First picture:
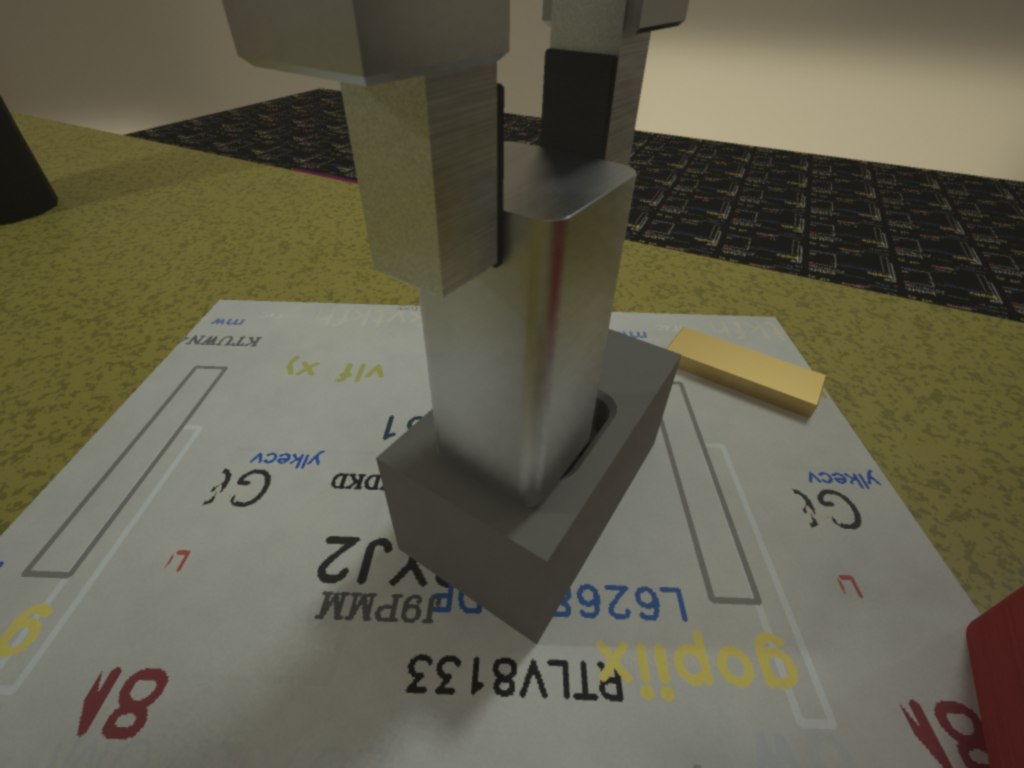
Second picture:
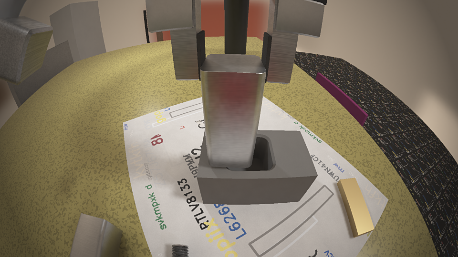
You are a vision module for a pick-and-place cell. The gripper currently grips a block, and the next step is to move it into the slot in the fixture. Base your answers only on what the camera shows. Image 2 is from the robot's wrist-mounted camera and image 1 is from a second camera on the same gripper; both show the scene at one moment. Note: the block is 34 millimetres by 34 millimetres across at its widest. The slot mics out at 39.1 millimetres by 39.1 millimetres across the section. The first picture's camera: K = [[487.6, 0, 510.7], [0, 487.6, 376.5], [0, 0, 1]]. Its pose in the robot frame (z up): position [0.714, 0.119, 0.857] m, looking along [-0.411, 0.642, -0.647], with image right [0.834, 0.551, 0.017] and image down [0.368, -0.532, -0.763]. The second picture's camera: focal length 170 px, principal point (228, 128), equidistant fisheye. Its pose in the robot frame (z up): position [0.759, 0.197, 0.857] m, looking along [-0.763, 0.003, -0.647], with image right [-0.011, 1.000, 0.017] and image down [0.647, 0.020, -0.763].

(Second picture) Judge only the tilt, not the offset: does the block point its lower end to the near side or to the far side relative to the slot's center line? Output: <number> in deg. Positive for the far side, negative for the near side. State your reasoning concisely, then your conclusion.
If it were straight, the block would be seen about 42° from end-on
It's seen about 42° from end-on
Its top leans 42 - 42 = 0°
=> 0

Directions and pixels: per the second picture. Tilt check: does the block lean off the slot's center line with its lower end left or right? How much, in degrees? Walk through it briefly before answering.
Lower end at (230, 151)
50 mm back along its center line: (232, 98)
If it were straight, that would be at (232, 98)
The difference has a component of 0.0 px left
At about 1.56 px/mm, that's 0.0 / 1.56 = 0.0 mm
Its top leans asin(0.0 / 50) = 0° that way
=> 0°

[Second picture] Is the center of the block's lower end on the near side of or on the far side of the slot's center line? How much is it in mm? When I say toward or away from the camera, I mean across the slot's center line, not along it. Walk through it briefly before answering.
The second picture: lower end at (230, 151), slot at (248, 150)
The first picture: lower end at (514, 442), slot at (535, 412)
Let g be the gap along the axis, d the offset away from the second picture's camera, and s the offset to the right in the second picture
s ≈ -15.5 mm
In the second picture it looks -2.5 mm out along the axis: 0.68 g + 0.73 d + 0.06 s = -2.5
In the first picture it looks -5.2 mm across the axis (right is positive): -0.82 d + 0.57 s = -5.2
Solving: g = 2.5 mm, d = -4.4 mm
=> Near side, 4.4 mm

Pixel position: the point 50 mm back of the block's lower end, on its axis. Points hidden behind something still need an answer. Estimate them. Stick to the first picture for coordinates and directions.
(519, 289)

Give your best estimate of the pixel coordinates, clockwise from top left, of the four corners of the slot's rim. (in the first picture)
(446, 424), (516, 359), (618, 401), (559, 483)

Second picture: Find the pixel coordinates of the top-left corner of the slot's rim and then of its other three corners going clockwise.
(226, 135), (267, 135), (274, 169), (225, 169)

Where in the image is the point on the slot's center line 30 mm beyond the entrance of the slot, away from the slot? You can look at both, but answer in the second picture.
(252, 123)

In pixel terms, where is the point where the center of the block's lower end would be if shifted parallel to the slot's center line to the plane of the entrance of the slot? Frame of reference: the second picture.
(230, 153)

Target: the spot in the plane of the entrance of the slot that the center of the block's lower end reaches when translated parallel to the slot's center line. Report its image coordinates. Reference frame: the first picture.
(514, 448)

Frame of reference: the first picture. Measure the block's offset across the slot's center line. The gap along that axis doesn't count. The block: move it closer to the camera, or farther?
Farther

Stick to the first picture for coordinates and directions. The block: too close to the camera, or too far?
Too close
